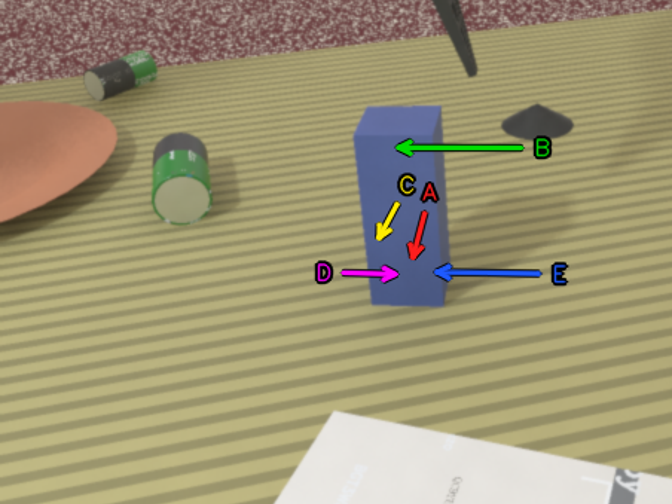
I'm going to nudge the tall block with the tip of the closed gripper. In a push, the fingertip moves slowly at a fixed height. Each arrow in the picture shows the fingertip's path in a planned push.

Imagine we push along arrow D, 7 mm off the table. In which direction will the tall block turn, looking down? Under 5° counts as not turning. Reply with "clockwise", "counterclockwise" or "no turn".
no turn
